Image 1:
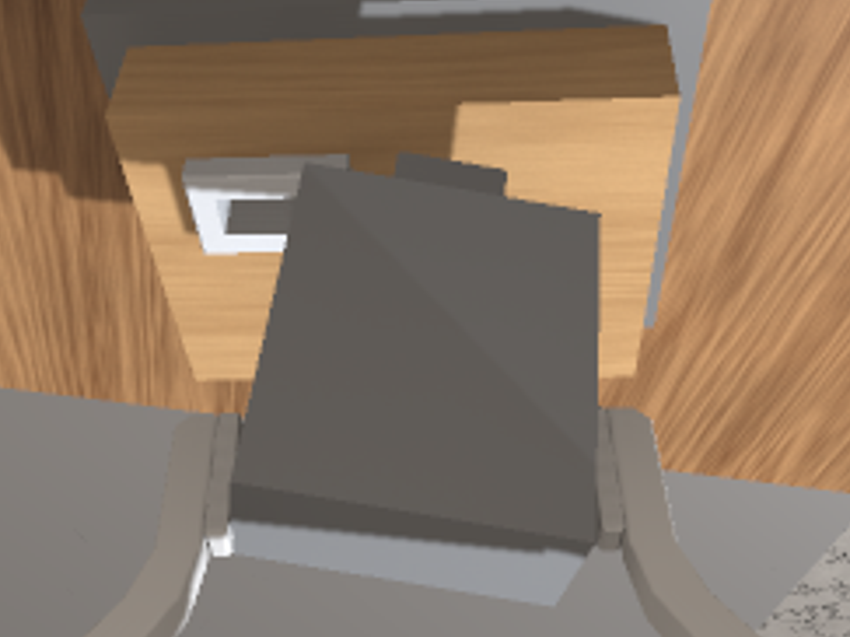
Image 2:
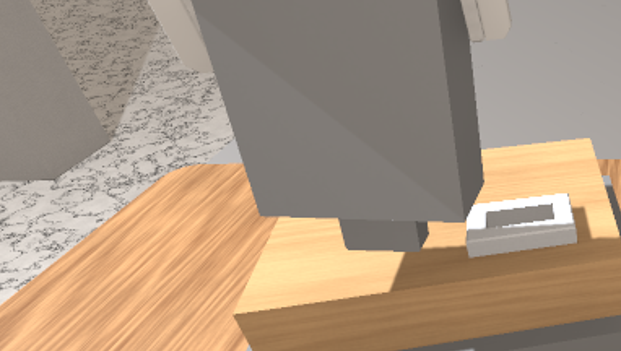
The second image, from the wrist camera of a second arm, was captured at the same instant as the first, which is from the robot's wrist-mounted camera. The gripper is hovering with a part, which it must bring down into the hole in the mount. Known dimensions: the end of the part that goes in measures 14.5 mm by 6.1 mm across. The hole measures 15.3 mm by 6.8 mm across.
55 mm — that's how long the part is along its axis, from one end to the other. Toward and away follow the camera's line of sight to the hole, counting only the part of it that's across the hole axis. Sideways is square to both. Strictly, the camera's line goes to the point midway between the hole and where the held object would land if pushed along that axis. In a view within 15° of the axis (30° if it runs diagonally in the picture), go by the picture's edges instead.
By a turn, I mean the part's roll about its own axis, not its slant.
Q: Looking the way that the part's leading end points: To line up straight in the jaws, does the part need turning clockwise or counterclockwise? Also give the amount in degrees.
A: 8 degrees counterclockwise
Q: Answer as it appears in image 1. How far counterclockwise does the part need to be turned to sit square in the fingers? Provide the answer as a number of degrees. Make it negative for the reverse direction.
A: +8
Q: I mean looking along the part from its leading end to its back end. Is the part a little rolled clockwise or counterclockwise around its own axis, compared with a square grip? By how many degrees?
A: 8 degrees counterclockwise
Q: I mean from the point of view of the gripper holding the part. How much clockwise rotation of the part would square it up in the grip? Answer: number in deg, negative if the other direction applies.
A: -8
